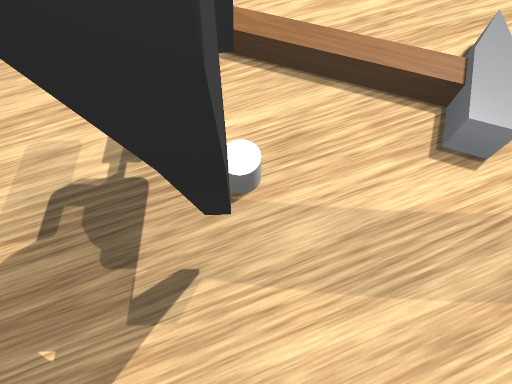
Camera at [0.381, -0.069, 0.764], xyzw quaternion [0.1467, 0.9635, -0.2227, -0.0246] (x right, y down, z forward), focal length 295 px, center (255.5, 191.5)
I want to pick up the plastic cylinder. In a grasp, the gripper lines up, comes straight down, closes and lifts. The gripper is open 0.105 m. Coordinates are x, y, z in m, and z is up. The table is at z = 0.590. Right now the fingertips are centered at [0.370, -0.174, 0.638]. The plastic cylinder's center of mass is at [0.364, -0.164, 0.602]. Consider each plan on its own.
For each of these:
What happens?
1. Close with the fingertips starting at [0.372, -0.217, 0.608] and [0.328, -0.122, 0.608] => A finger catches its edge, and pushes it aside.
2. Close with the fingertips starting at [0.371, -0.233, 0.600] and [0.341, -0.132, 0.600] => A finger catches its edge, and pushes it aside.
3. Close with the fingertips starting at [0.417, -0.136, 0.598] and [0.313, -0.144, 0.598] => The fingers miss it, and close on air.
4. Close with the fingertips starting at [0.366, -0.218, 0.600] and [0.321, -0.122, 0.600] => The fingers miss it, and close on air.
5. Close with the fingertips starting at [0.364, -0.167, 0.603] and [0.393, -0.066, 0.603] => A finger hits the plastic cylinder on the way in.
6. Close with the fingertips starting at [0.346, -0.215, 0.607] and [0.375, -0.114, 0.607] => It's held firmly, and lifts cleanly.
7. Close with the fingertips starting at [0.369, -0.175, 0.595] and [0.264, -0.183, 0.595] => A finger hits the plastic cylinder on the way in.
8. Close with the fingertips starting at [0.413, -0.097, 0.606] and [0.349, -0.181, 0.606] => It's held firmly, and lifts cleanly.
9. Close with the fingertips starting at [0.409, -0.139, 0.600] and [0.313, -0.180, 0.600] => It's held firmly, and lifts cleanly.
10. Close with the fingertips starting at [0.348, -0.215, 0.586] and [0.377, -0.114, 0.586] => A finger hits the table on the way in.
